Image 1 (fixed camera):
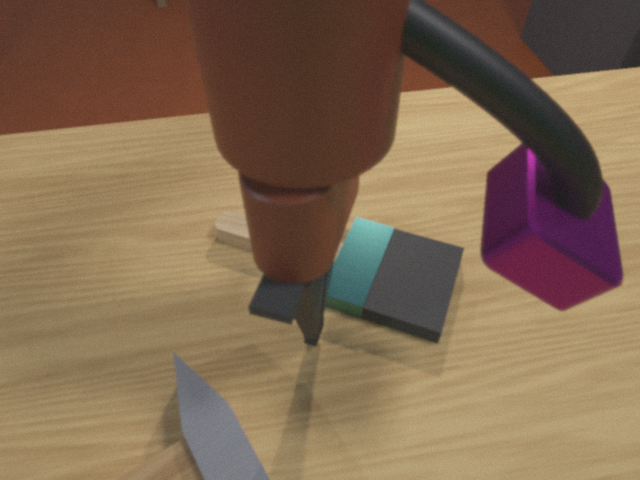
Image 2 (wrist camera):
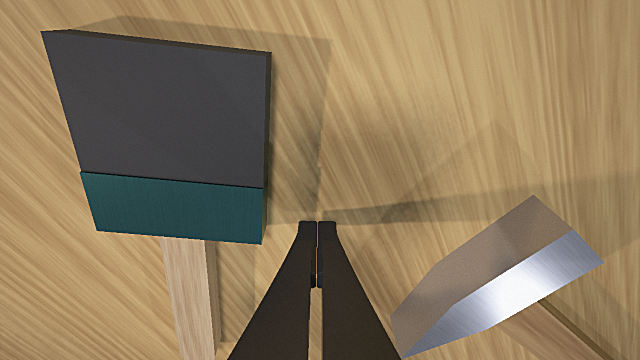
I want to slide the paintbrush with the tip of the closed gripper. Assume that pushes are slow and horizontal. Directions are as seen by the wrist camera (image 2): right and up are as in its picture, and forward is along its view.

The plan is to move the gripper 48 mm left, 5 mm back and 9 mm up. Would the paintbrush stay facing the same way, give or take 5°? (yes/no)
yes

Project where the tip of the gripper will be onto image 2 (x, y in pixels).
(198, 207)

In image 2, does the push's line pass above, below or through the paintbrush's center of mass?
Through it
